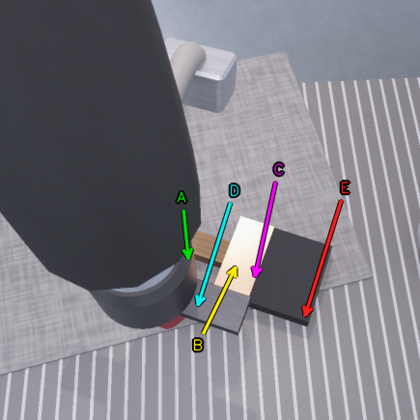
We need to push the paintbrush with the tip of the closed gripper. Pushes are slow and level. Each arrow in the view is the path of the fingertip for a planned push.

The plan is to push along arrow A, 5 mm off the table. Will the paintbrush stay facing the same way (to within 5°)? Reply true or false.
false
